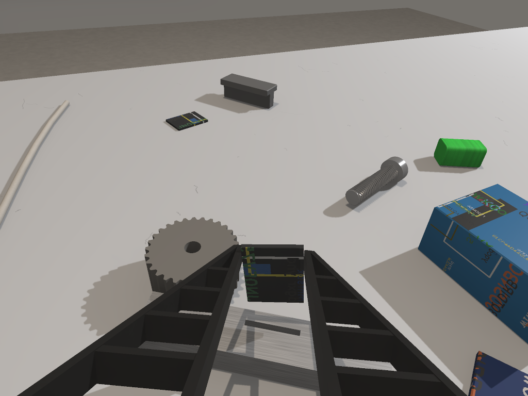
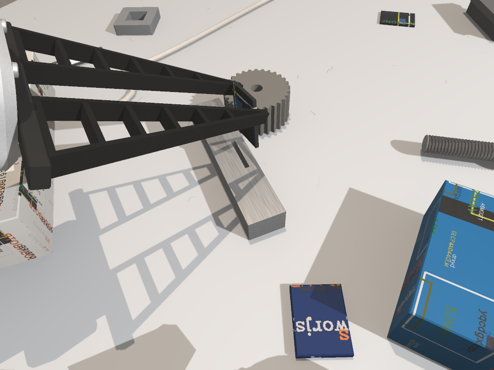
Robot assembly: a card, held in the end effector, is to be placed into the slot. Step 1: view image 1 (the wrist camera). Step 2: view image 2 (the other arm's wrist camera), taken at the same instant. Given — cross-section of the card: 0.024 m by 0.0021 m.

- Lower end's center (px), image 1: [275, 300]
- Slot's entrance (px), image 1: [272, 327]
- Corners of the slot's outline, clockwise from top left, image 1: [245, 319], [300, 330], [299, 336], [244, 325]
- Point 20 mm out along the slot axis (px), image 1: [274, 298]
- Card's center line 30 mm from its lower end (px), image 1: [272, 249]
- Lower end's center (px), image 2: [247, 137]
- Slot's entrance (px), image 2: [239, 153]
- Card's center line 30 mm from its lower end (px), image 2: [243, 93]
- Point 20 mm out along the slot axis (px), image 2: [238, 129]
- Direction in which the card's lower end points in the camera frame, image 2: [0.07, 0.70, 0.71]
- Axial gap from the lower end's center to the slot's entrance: 11.8 mm
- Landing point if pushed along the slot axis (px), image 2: [248, 151]
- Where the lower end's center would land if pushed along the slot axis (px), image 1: [274, 317]
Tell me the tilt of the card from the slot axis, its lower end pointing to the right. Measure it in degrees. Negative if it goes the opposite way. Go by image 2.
1
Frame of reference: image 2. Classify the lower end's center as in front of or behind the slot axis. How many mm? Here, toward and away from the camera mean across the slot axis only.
Behind, 1.9 mm
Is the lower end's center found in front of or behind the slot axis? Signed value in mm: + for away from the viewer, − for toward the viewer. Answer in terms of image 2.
1.9
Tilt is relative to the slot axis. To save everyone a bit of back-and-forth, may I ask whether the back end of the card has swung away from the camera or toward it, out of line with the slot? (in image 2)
Away
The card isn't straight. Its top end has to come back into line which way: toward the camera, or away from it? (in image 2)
toward
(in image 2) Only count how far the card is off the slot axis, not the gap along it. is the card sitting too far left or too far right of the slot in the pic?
too far right
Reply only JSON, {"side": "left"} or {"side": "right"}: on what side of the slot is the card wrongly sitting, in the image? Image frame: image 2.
{"side": "right"}
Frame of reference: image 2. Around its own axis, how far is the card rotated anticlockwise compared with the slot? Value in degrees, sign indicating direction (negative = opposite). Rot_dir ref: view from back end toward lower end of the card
7
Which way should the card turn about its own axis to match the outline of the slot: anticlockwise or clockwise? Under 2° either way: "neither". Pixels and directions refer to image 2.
Clockwise
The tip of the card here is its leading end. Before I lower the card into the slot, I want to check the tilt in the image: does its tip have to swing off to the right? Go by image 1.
No
